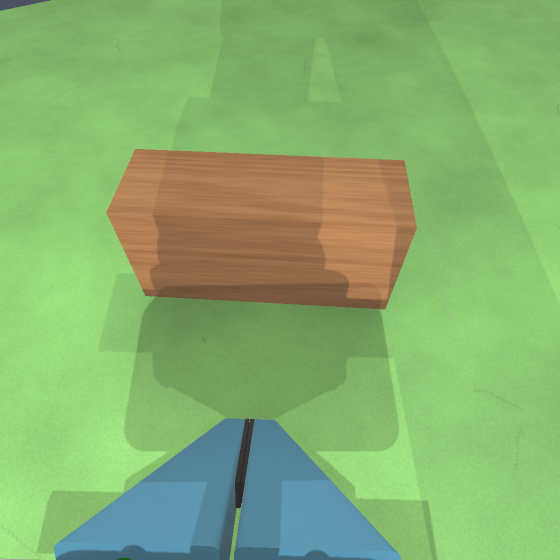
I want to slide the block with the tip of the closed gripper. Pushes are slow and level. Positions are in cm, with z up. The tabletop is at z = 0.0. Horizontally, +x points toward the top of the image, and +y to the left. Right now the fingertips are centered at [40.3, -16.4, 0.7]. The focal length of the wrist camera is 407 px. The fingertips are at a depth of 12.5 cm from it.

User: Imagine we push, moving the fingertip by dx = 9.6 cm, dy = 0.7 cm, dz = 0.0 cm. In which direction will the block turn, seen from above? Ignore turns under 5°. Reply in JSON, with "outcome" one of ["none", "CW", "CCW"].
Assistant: {"outcome": "CW"}

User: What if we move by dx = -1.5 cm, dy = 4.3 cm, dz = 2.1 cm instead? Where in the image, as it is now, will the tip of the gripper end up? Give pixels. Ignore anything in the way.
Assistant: [67, 465]

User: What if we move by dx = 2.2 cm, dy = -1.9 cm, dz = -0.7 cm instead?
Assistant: [307, 373]
